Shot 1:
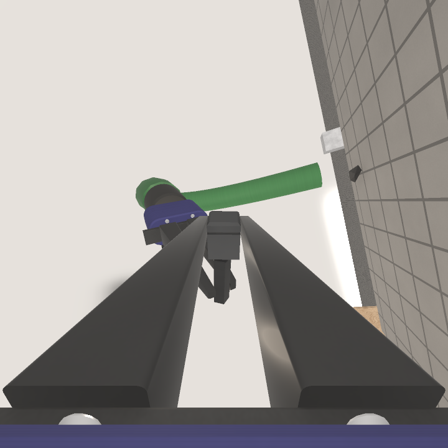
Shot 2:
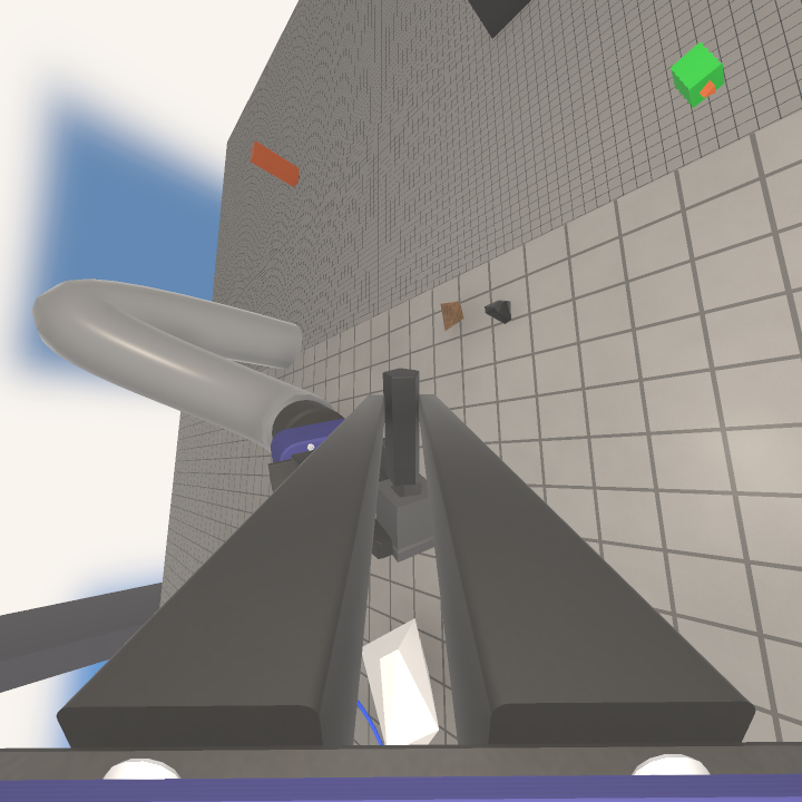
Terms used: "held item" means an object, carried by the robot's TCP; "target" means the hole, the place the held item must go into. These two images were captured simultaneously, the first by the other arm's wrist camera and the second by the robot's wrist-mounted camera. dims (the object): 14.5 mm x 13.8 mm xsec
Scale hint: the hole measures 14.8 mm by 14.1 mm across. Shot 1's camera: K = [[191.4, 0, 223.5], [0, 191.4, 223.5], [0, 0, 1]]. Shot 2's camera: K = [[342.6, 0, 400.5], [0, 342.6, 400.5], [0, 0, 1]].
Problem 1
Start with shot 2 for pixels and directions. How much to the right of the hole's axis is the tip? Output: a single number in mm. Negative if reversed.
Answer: -1.7

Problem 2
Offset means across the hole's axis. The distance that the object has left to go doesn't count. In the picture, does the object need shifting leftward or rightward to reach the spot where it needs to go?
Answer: It needs shifting rightward.

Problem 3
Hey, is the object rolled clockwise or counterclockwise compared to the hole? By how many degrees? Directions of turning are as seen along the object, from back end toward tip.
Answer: clockwise, 5°

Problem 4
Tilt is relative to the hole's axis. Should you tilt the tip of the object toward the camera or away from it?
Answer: toward

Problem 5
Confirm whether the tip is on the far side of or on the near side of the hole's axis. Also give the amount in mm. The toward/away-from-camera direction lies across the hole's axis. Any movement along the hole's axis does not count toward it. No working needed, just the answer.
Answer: near side, 1.0 mm

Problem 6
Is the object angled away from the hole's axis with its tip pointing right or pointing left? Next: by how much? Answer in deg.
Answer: 0°
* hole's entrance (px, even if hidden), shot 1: (224, 250)
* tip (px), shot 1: (221, 256)
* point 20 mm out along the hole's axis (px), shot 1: (224, 270)
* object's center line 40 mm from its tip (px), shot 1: (220, 292)
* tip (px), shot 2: (403, 477)
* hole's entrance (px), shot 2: (407, 487)
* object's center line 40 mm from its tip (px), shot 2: (401, 390)
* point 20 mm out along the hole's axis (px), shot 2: (407, 446)
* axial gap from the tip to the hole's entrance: 5.6 mm
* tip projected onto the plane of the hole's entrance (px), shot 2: (403, 489)
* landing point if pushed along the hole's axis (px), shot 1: (221, 250)
